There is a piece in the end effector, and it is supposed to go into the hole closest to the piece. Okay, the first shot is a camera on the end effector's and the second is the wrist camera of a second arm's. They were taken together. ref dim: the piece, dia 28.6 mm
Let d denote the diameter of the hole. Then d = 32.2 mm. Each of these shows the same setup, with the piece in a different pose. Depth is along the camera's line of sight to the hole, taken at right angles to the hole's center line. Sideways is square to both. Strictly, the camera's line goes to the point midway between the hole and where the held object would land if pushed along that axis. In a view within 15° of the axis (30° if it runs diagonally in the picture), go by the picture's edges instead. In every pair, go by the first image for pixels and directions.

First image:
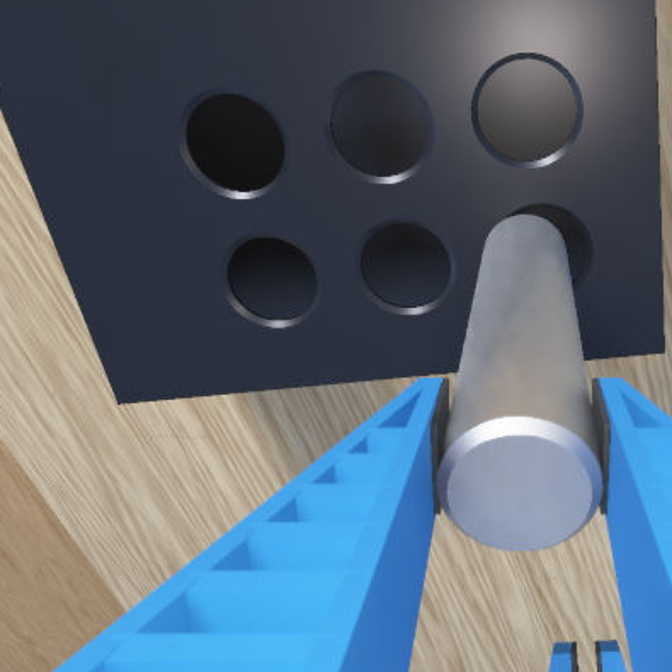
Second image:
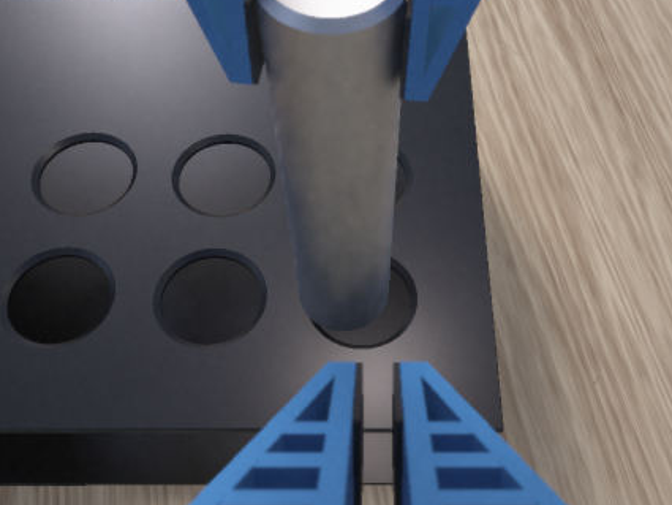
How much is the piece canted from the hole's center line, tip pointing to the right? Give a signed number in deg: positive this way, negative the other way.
1
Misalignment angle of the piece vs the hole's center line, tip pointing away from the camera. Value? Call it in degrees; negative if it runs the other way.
0
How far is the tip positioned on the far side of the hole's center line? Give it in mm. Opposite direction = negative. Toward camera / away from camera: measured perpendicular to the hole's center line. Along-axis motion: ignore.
-0.9

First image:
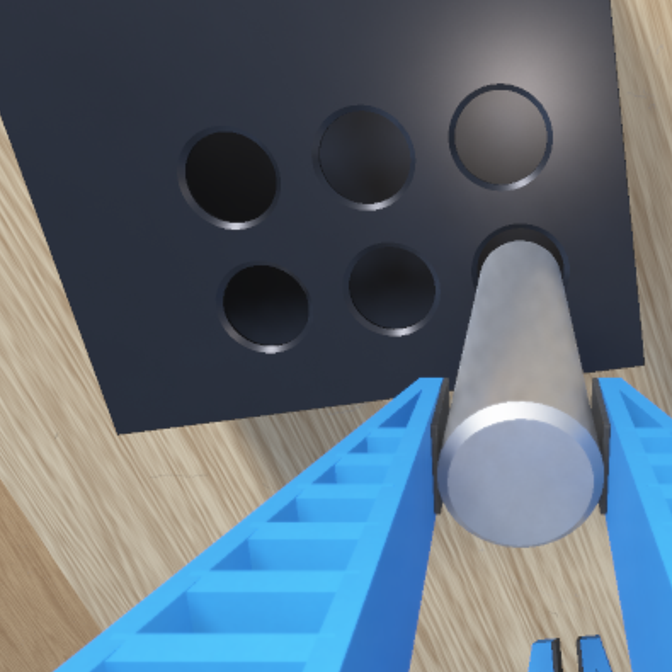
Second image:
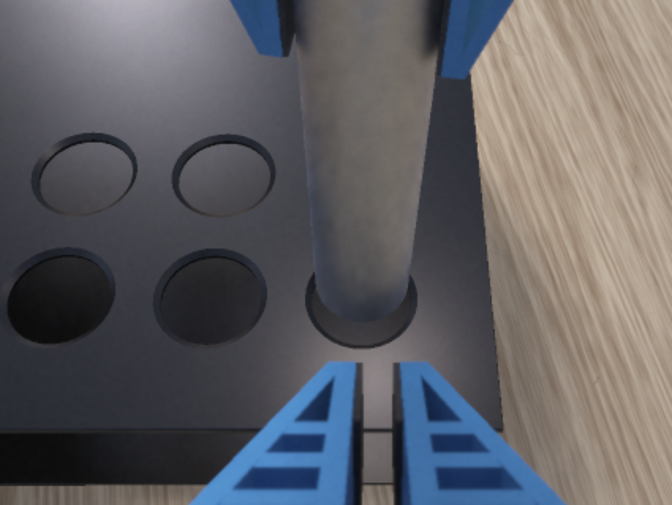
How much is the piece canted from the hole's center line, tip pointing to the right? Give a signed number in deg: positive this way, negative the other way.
0
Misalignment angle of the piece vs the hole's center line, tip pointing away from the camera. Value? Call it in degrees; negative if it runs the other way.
0
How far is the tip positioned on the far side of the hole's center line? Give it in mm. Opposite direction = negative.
0.0

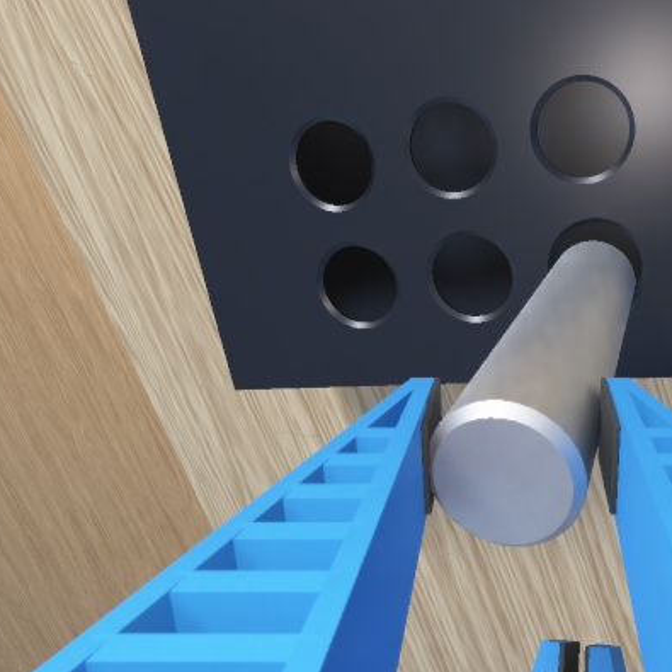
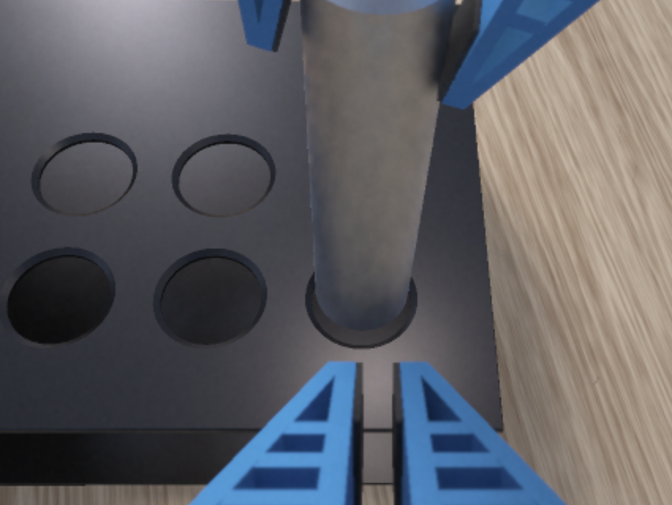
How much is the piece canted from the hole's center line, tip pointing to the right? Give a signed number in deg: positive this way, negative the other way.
-1
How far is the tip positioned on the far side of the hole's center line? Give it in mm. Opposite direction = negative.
1.9

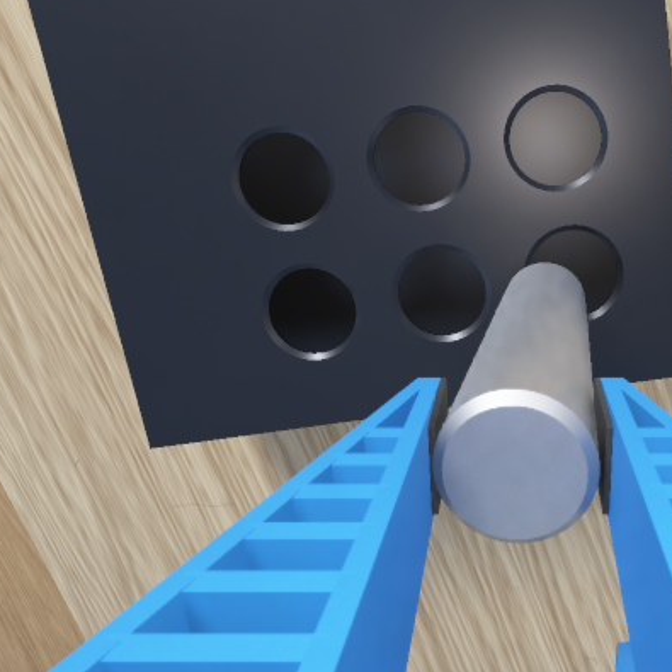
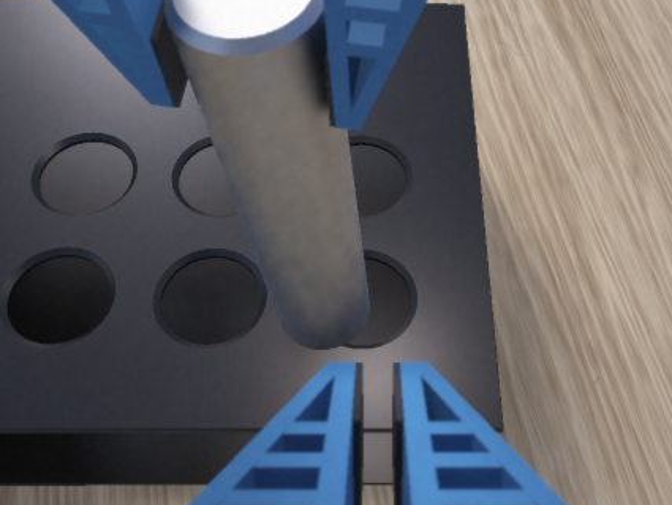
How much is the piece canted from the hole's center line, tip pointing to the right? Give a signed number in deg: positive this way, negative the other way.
4
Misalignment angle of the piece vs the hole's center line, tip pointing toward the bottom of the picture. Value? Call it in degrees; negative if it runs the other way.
-1
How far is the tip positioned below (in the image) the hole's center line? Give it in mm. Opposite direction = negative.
8.6

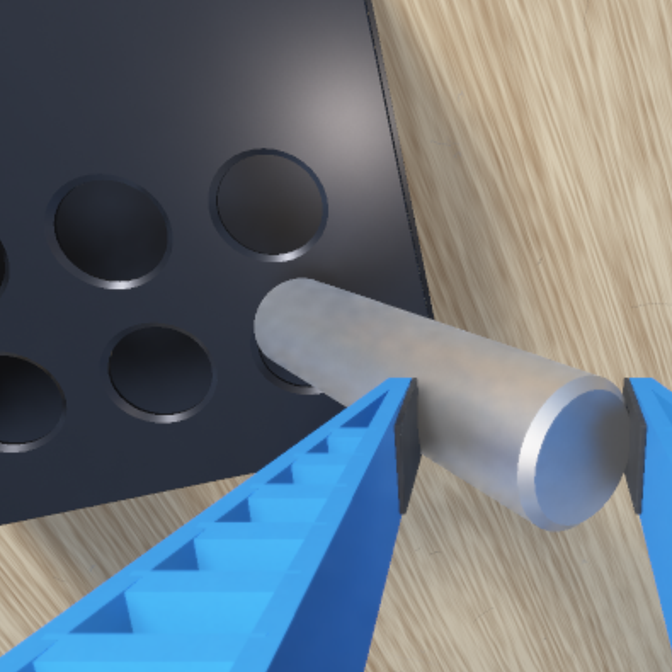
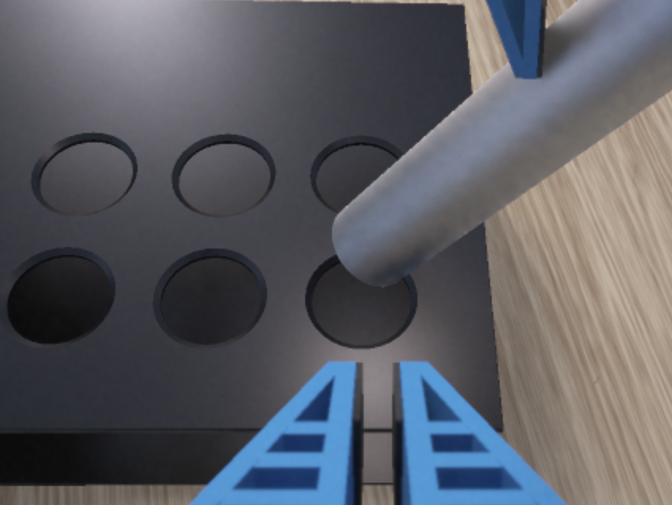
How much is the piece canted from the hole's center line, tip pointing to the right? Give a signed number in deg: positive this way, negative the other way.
-26
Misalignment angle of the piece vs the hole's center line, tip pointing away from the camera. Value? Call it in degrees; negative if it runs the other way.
20
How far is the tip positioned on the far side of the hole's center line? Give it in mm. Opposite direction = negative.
-11.0

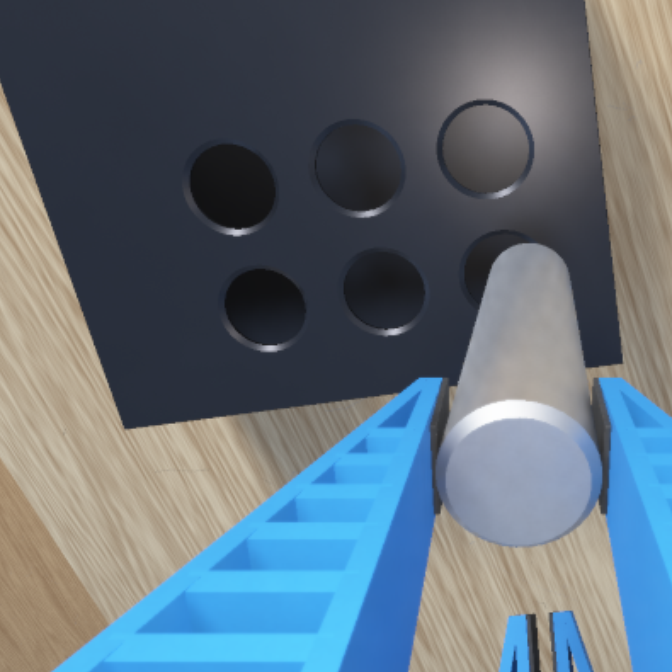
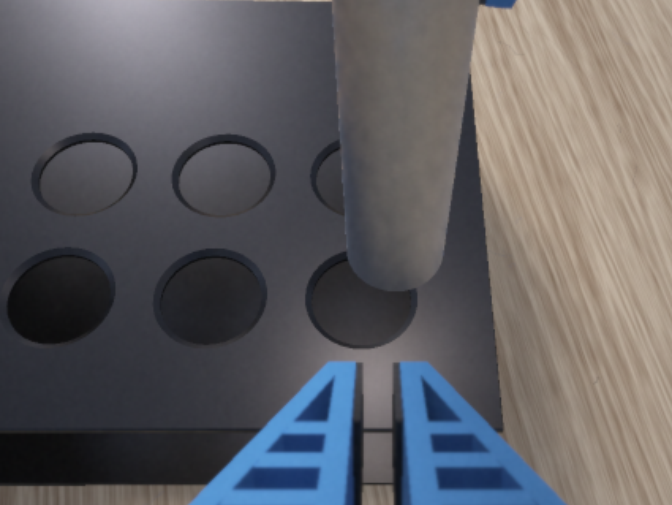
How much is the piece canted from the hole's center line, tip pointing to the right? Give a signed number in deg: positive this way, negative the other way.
2
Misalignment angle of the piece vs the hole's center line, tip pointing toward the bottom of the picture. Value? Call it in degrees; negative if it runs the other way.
0
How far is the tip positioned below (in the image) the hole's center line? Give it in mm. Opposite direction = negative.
-4.2
